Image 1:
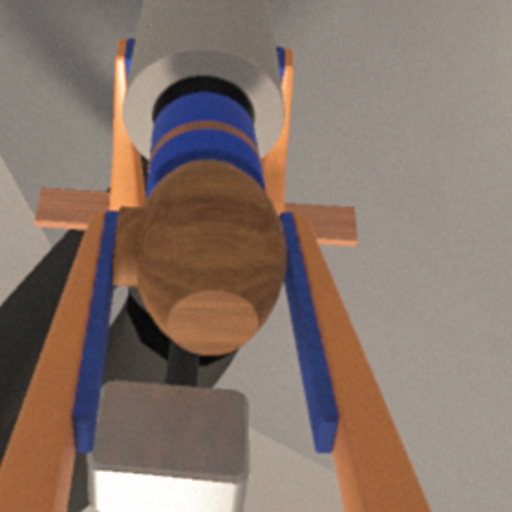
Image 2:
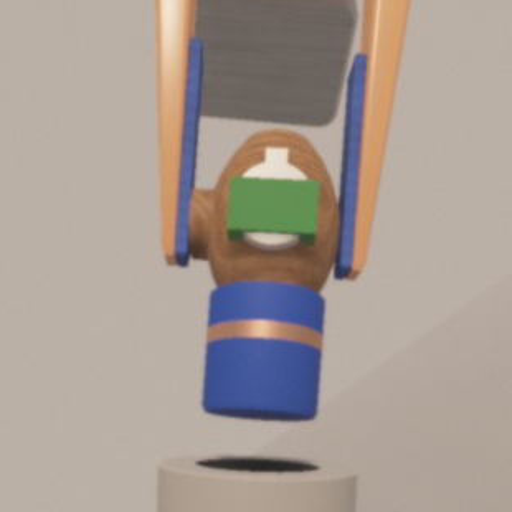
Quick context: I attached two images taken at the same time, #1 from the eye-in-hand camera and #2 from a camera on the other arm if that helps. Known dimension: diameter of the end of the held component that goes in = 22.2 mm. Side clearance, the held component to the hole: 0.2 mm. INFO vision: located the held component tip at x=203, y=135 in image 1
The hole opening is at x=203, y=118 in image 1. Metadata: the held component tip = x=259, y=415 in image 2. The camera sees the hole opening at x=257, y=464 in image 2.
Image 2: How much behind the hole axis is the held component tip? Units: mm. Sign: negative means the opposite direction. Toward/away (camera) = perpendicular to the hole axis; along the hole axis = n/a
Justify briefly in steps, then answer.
Image 2: tip at x=259, y=415, hole at x=257, y=464
Image 1: tip at x=203, y=135, hole at x=203, y=118
Let g be the gap along the axis, d the offset away from image 2's camera, and s the offset to the right in image 2
s ≈ 0.0 mm
In image 2 it looks 9.4 mm out along the axis: 0.99 g + 0.11 d = 9.4
In image 1 it looks 3.8 mm out along the axis: 0.61 g - 0.79 d + 0.05 s = 3.8
Solving: g = 9.2 mm, d = 2.3 mm
Final answer: +2.3
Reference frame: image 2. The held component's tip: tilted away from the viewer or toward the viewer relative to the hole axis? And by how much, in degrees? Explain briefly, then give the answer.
Tip at x=259, y=415
50 mm back along its center line: x=277, y=154
If it were straight, that would be at x=270, y=137
The difference has a component of 14.3 px away from the viewer
At about 2.36 px/mm, that's 14.3 / 2.36 = 6.1 mm
Its tail end leans asin(6.1 / 50) = 7° that way, so its tip points toward the viewer
Final answer: 7 degrees toward
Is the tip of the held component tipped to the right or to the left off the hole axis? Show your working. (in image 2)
Tip at x=259, y=415
50 mm back along its center line: x=277, y=154
If it were straight, that would be at x=270, y=137
The difference has a component of 8.4 px to the right
At about 5.39 px/mm, that's 8.4 / 5.39 = 1.6 mm
Its tail end leans asin(1.6 / 50) = 2° that way, so its tip points to the left
Final answer: Left
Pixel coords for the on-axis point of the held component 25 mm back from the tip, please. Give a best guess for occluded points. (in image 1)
x=206, y=209
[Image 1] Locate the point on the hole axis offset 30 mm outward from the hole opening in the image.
x=200, y=213
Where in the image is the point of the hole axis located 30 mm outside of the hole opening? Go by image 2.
x=263, y=301
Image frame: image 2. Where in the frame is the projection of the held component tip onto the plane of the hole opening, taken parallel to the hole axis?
x=257, y=463
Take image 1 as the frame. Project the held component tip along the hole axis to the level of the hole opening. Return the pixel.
x=204, y=110
